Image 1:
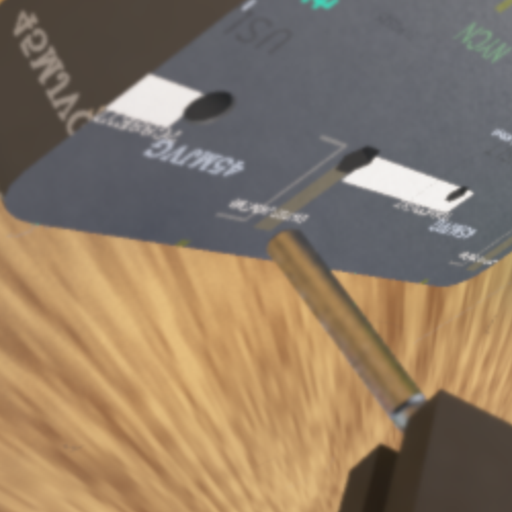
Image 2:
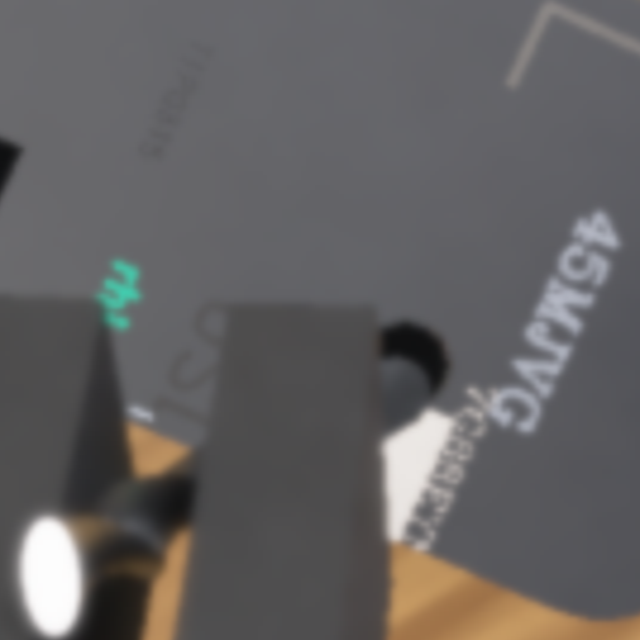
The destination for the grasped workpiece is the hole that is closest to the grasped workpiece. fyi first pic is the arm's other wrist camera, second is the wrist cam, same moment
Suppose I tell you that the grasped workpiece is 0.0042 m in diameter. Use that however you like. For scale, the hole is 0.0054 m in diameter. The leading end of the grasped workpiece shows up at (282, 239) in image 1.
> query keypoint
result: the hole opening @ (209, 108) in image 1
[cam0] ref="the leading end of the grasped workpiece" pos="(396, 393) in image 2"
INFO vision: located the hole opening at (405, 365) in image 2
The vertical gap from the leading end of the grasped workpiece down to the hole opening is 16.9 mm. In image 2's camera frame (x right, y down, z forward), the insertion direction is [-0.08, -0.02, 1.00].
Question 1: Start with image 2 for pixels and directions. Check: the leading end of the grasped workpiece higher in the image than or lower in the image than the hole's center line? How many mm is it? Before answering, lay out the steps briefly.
Leading end at (396, 393), hole at (405, 365)
Gap along the axis ≈ 16.9 mm
Pushed straight in, it lands at (417, 359)
Its miss has a component of 5.2 px up in the image
Scale that way ≈ 15.43 px/mm
Offset = 5.2 / 15.43 = 0.3 mm
=> 0.3 mm higher
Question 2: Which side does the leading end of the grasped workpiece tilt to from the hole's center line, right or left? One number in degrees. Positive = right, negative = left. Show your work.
Leading end at (396, 393)
50 mm back along its center line: (87, 557)
If it were straight, that would be at (289, 563)
The difference has a component of 204.2 px left
At about 27.0 px/mm, that's 204.2 / 27.0 = 7.6 mm
Its rear end leans asin(7.6 / 50) = 9° that way, so its leading end points right
=> 9
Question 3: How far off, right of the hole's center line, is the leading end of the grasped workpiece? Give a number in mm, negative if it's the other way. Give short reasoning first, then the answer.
Leading end at (396, 393), hole at (405, 365)
Gap along the axis ≈ 16.9 mm
Pushed straight in, it lands at (417, 359)
Its miss has a component of 12.5 px right
Scale that way ≈ 15.73 px/mm
Offset = 12.5 / 15.73 = 0.8 mm
=> 0.8
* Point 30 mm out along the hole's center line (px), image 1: (342, 338)
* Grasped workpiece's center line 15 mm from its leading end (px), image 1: (360, 343)
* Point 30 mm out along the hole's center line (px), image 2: (361, 432)
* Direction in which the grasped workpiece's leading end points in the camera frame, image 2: [0.07, -0.02, 1.00]
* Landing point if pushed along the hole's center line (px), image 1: (209, 112)
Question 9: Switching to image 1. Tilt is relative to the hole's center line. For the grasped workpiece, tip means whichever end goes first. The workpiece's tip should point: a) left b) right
b
